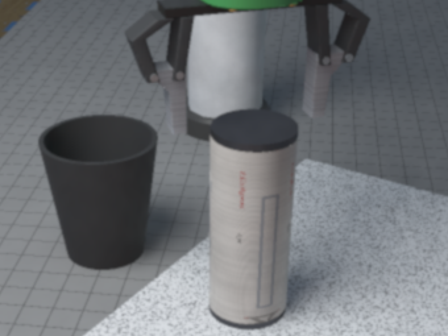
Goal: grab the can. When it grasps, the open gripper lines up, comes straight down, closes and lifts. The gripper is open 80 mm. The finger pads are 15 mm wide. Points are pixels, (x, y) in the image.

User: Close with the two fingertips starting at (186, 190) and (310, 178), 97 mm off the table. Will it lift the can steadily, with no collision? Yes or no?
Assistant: Yes
